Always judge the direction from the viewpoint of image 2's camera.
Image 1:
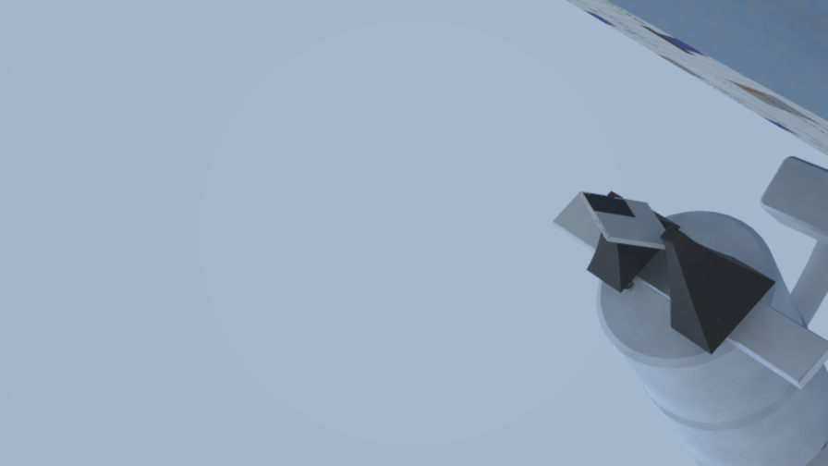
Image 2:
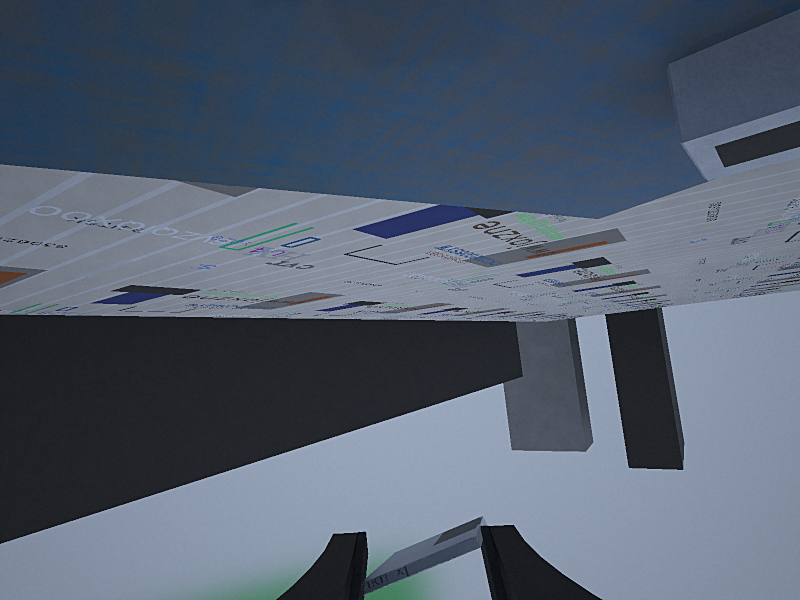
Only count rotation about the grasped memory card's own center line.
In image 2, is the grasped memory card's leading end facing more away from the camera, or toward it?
Away
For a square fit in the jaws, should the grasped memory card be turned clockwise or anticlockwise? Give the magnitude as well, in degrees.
Clockwise, 19°
